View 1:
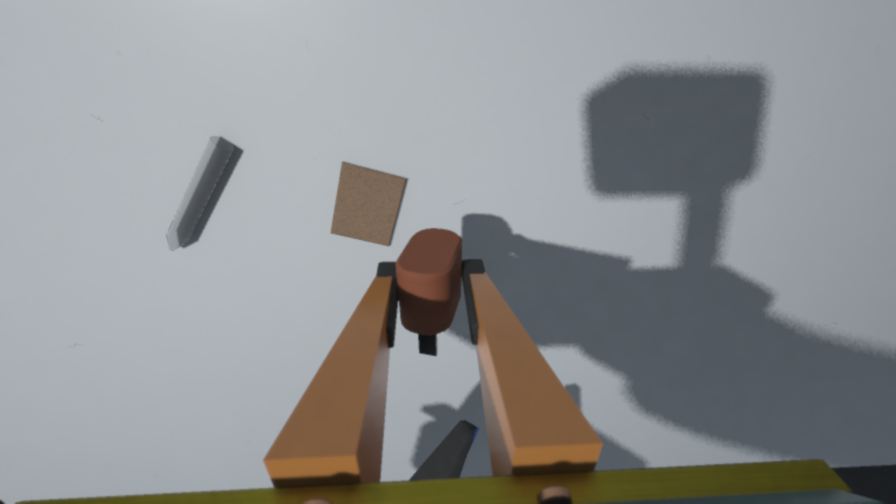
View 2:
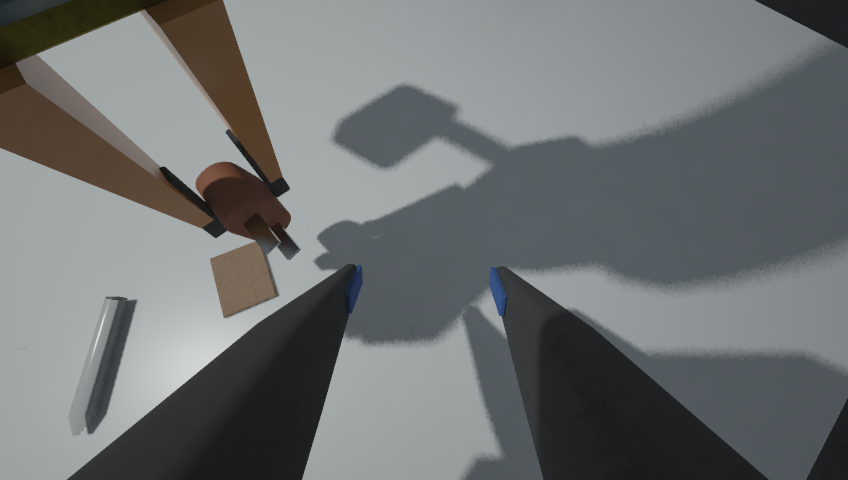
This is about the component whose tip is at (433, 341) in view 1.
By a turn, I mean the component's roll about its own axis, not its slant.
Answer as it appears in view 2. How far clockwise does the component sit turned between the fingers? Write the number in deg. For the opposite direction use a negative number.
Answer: -16
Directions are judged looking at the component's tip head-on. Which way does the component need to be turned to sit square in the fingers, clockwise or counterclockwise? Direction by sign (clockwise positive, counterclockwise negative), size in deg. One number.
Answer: 16
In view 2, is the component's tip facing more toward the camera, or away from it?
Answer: toward
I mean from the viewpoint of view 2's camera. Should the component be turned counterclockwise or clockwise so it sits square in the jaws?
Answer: clockwise
